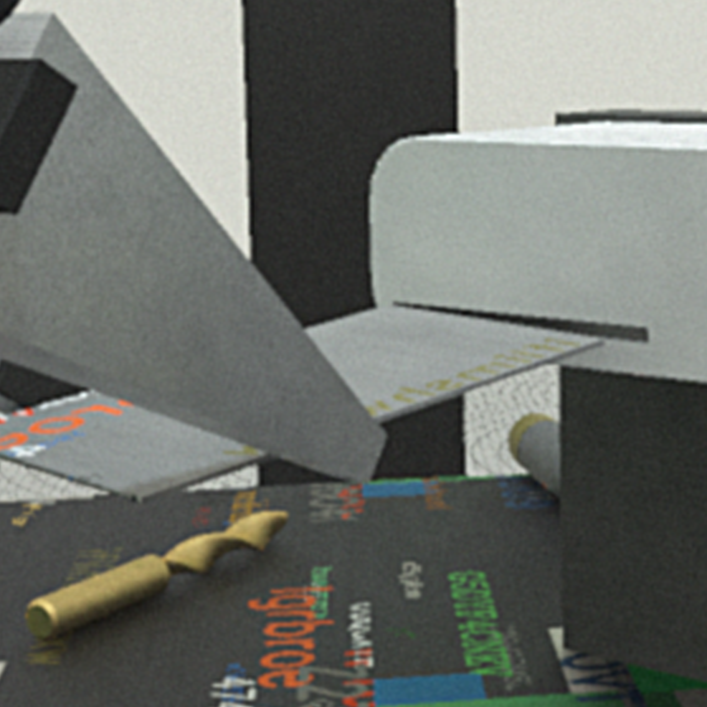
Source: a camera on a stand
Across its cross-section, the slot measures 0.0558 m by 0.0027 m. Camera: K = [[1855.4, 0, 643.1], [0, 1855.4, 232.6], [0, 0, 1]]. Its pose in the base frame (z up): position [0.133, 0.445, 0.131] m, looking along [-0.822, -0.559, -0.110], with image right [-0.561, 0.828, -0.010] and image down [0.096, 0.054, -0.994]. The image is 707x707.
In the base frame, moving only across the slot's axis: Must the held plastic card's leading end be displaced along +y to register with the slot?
yes
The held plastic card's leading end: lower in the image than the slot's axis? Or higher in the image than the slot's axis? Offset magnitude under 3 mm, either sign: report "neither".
neither
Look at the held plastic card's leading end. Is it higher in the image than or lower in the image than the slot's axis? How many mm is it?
higher, 0.6 mm
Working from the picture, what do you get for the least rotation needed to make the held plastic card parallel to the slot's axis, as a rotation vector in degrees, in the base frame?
[0, -6, 8]
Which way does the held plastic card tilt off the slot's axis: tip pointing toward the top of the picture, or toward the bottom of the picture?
up
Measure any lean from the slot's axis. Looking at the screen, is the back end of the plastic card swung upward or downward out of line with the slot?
downward
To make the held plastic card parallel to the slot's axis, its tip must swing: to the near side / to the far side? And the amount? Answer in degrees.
far side, 9.6°
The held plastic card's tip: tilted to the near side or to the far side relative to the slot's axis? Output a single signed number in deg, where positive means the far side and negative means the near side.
-9.6
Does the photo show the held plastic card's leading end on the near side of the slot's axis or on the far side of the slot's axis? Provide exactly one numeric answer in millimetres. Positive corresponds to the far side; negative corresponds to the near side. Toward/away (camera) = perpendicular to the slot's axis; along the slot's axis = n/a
1.6
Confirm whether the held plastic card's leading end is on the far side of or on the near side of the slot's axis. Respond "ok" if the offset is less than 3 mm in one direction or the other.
ok
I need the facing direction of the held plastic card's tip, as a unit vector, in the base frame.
[-0.98, 0.15, 0.11]
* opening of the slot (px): (514, 321)
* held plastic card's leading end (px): (492, 323)
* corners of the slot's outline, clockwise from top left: (393, 301), (648, 327), (648, 343), (393, 316)
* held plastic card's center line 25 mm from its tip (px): (377, 358)
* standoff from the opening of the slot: 4.0 mm
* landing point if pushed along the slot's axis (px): (506, 320)
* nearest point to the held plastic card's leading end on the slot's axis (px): (499, 325)
